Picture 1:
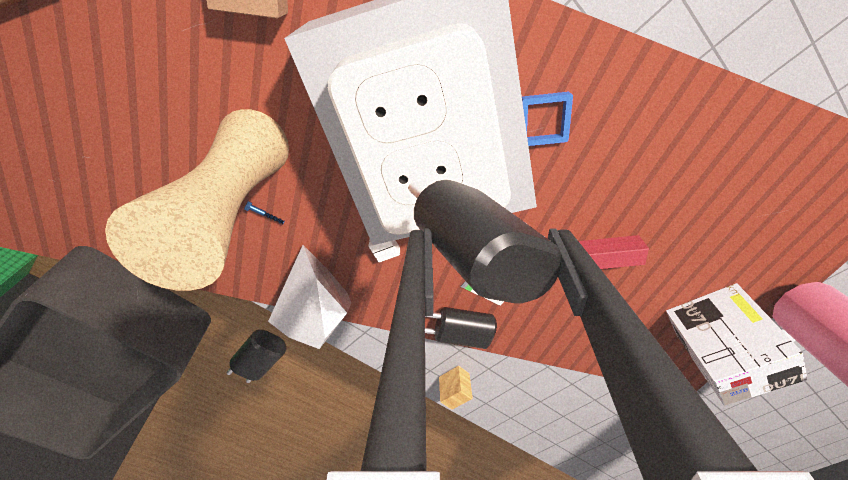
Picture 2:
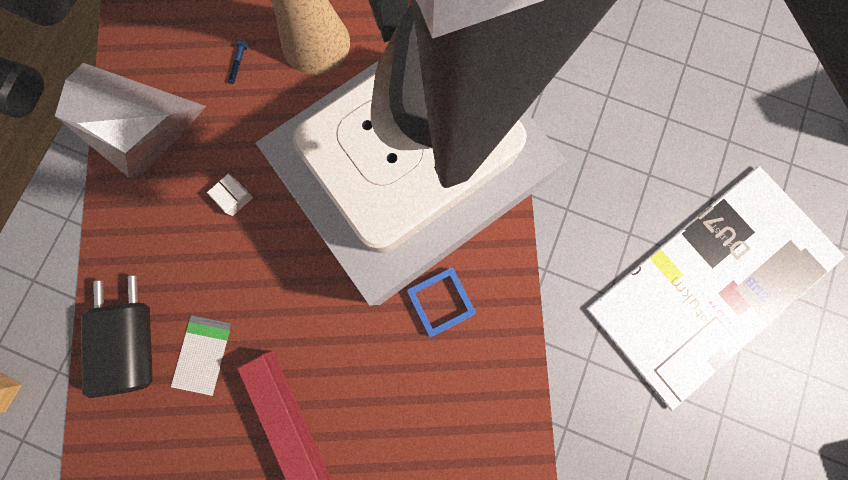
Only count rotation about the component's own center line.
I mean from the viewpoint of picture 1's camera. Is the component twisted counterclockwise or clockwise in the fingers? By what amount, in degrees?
26 deg clockwise
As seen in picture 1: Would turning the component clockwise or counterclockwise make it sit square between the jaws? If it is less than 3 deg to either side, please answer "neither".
Counterclockwise
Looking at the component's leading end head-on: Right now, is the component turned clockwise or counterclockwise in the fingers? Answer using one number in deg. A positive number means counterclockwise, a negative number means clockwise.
26
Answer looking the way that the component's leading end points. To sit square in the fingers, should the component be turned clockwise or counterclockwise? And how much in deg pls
26 deg counterclockwise
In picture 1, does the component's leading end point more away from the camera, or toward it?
Away
